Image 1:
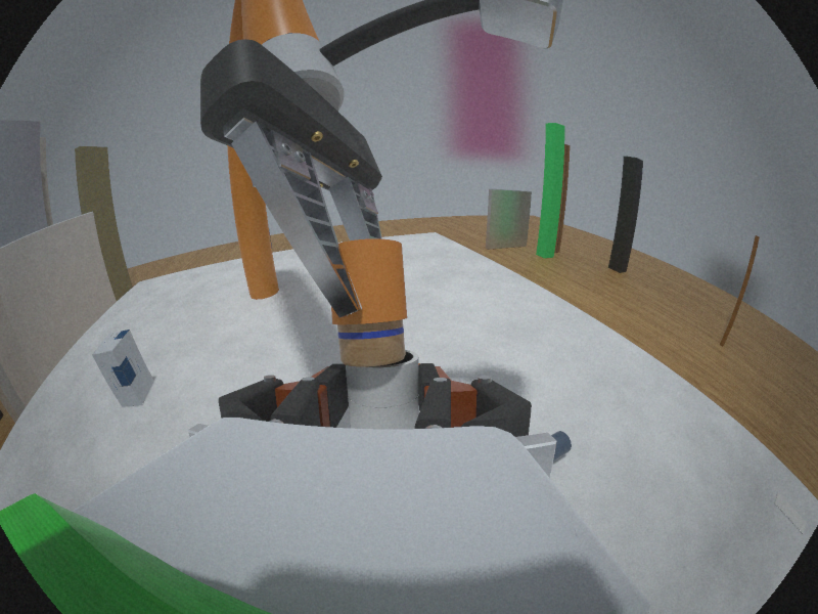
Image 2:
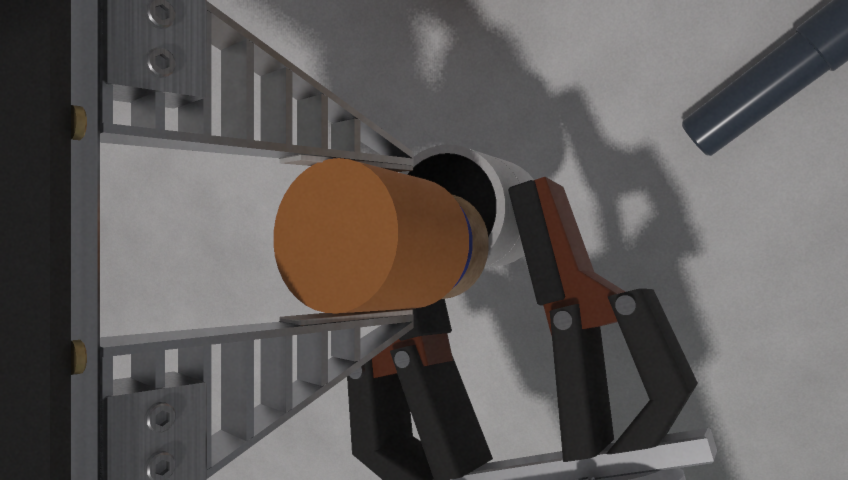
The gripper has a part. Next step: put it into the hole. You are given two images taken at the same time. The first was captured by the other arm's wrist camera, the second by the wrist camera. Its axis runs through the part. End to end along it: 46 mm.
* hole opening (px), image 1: [381, 356]
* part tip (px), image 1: [373, 359]
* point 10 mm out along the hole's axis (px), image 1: [381, 334]
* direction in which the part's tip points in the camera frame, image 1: [0.07, 1.00, 0.02]
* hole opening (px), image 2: [444, 208]
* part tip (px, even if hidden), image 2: [443, 246]
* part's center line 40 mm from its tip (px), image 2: [351, 237]
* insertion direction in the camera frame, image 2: [0.43, 0.00, 0.90]
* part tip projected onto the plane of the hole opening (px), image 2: [445, 246]
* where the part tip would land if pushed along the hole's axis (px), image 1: [373, 362]
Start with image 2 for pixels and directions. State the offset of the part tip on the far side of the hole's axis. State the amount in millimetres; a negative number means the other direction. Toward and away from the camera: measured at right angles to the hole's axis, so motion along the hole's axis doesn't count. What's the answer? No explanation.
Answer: -0.6
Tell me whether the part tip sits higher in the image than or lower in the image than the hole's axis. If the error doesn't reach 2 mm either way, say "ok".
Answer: lower
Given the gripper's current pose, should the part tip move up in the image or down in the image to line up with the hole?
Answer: up
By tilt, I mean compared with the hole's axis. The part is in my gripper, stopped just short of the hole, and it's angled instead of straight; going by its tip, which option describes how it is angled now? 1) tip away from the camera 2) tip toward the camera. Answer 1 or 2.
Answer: 2
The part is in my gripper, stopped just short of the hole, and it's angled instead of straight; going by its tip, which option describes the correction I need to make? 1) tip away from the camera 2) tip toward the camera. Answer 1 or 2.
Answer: 1
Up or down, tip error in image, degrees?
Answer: Down 3°
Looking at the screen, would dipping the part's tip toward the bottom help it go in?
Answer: No
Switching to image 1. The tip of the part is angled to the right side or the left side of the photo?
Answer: It is angled to the right side.
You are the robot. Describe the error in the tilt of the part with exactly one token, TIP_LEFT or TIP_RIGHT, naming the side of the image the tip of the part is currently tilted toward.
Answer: TIP_RIGHT
